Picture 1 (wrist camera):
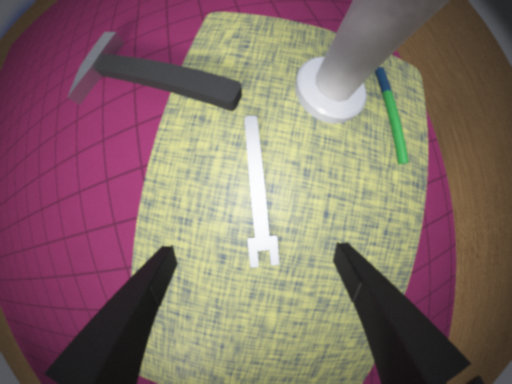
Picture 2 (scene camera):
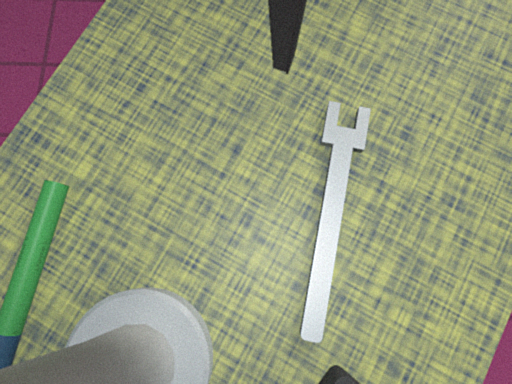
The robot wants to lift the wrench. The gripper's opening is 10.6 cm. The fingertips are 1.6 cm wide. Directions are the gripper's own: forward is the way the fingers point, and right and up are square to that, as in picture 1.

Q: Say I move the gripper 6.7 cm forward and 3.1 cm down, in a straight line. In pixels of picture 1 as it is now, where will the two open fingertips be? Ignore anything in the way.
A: (201, 237) and (307, 235)

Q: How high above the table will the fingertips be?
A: 2.1 cm

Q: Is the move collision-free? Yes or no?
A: Yes
